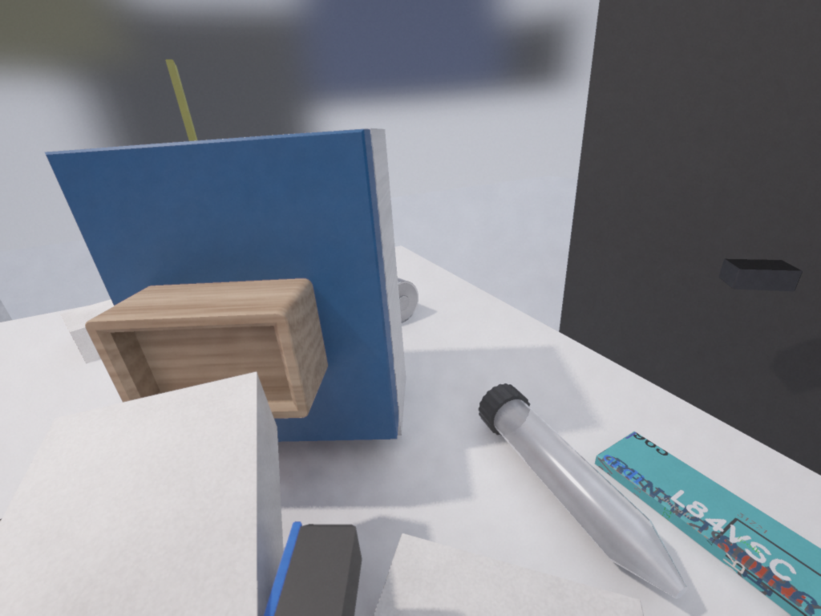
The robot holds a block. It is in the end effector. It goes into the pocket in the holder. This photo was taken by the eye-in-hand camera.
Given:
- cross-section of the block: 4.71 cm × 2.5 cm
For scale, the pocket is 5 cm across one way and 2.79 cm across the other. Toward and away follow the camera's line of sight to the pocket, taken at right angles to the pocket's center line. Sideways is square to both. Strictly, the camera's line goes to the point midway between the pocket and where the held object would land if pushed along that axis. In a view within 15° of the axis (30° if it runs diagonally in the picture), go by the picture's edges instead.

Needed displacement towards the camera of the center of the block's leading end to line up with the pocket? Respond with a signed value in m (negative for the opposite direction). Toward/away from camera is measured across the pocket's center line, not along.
0.0060

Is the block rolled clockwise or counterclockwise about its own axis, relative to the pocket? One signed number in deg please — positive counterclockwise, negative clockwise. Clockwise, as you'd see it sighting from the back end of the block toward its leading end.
-1

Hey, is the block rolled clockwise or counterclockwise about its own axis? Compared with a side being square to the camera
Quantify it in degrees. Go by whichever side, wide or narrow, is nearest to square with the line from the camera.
26 degrees counterclockwise

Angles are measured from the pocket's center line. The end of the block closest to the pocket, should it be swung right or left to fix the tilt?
It should be swung right.

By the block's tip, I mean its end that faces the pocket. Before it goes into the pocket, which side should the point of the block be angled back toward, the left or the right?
It should be angled back toward the right.
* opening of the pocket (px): x=201, y=372
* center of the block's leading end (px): x=180, y=422
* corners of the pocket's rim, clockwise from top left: x=104, y=335, x=271, y=329, x=290, y=406, x=140, y=410
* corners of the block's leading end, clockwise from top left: x=55, y=417, x=256, y=371, x=276, y=426, x=106, y=472
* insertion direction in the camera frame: [0.04, -0.43, 0.90]
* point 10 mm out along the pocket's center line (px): x=182, y=393
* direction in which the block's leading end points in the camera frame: [-0.32, -0.56, 0.76]
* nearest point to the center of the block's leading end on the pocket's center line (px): x=175, y=400
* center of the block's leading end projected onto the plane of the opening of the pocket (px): x=205, y=392
